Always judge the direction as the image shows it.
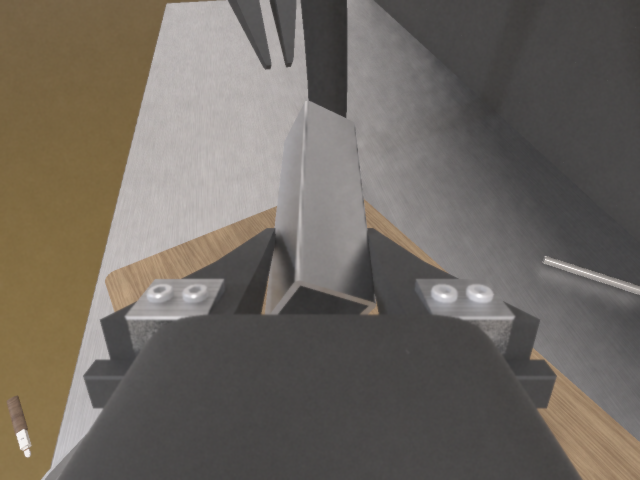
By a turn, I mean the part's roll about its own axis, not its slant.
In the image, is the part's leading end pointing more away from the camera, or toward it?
Away
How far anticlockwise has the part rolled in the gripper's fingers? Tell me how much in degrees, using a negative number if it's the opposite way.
-26.9
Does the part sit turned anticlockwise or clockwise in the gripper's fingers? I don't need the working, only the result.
Clockwise
